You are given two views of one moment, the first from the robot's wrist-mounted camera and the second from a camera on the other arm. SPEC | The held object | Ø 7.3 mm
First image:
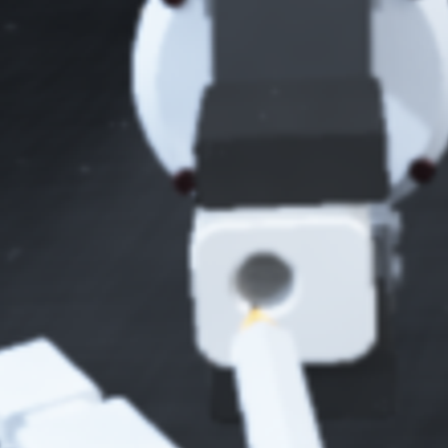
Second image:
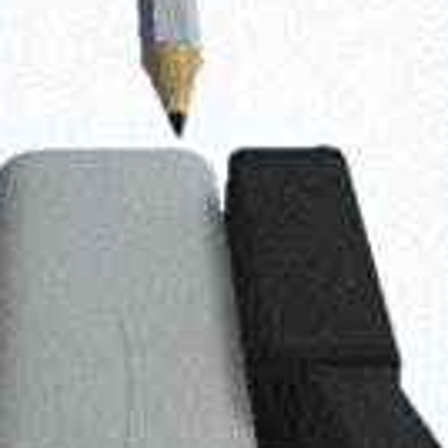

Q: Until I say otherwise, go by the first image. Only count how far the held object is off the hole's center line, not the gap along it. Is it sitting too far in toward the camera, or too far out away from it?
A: Too far in toward the camera

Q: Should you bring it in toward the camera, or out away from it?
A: Out away from it

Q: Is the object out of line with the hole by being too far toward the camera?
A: Yes

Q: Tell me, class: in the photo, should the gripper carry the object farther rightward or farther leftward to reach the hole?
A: It should carry it farther rightward.

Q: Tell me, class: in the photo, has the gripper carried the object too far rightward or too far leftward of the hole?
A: It has carried it too far leftward.

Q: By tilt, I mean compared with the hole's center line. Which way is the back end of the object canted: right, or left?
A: It's canted right.

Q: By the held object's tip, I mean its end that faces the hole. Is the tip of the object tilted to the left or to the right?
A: The tip is tilted to the left.
